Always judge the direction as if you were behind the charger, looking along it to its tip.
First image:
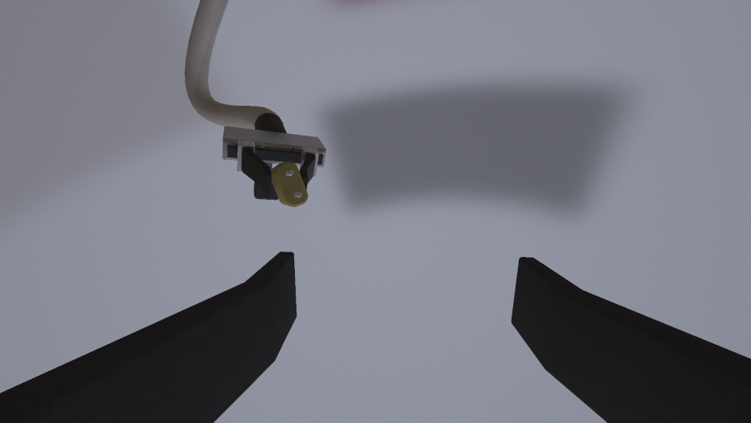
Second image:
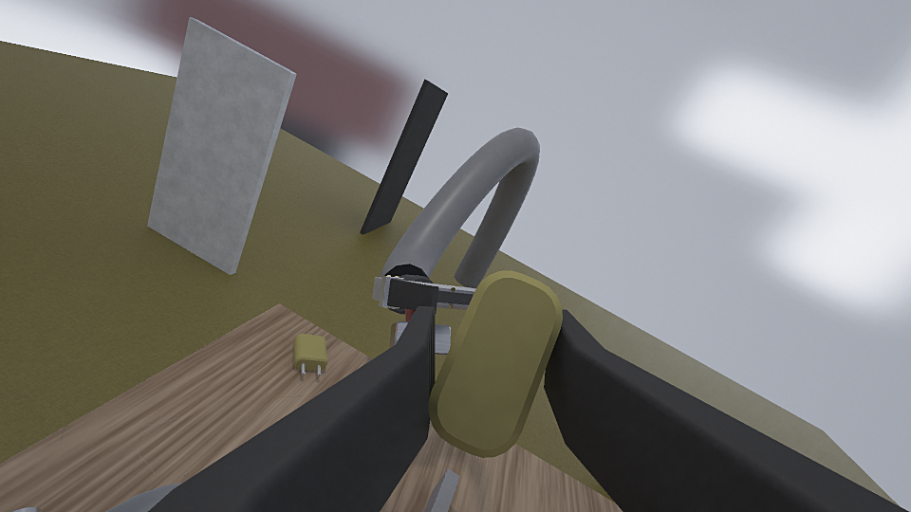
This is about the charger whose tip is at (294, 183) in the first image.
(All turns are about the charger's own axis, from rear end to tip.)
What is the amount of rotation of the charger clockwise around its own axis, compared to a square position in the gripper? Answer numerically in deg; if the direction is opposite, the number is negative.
+23
